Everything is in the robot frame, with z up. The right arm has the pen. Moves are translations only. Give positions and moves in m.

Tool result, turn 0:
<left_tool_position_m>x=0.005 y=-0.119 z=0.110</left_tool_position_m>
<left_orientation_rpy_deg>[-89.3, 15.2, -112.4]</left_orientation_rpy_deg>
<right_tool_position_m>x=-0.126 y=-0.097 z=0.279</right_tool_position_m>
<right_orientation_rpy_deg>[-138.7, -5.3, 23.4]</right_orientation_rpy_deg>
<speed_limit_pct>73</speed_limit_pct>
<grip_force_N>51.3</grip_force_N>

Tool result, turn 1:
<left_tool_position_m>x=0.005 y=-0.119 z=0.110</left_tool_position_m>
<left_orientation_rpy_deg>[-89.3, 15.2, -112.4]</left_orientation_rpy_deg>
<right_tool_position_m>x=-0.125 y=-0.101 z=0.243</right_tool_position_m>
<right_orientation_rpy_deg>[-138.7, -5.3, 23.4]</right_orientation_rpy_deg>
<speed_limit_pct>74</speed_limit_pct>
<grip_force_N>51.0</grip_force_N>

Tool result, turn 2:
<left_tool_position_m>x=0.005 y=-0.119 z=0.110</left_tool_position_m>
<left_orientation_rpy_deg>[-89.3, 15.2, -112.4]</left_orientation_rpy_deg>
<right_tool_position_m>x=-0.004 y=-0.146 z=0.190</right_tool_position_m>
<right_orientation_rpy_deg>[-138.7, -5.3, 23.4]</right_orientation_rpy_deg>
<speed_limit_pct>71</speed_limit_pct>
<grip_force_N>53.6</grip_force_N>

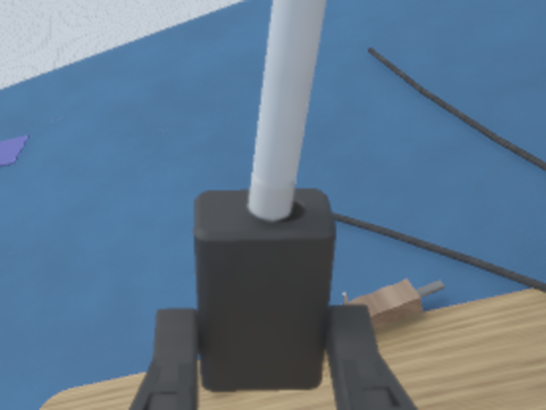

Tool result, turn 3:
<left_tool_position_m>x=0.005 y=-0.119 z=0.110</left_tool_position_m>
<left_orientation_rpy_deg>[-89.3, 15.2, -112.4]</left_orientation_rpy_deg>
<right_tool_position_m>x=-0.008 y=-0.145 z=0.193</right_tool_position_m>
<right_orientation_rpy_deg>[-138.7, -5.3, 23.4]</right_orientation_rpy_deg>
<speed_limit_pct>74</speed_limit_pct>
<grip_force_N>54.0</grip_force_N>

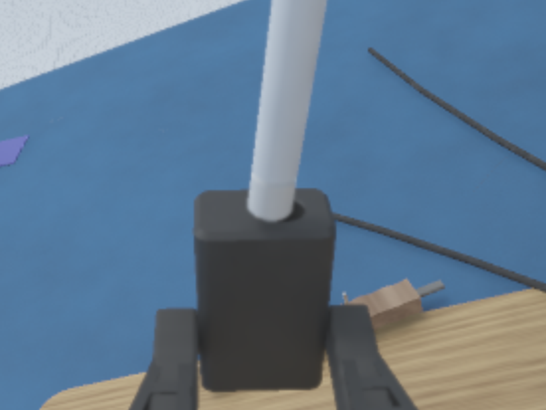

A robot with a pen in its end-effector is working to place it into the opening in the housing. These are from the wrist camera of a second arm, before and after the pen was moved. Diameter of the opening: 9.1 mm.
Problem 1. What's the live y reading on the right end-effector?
-0.145 m
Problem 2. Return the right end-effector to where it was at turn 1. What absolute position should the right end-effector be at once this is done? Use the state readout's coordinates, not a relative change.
x=-0.125 y=-0.101 z=0.243
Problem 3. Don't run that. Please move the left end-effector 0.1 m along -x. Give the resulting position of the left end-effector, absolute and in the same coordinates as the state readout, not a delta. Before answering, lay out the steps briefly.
Now at x=0.005 y=-0.119 z=0.110
Move by x=-0.100 y=0.000 z=0.000
x: 0.005 - 0.100 = -0.095
y: -0.119 + 0.000 = -0.119
z: 0.110 + 0.000 = 0.110
Answer: x=-0.095 y=-0.119 z=0.110
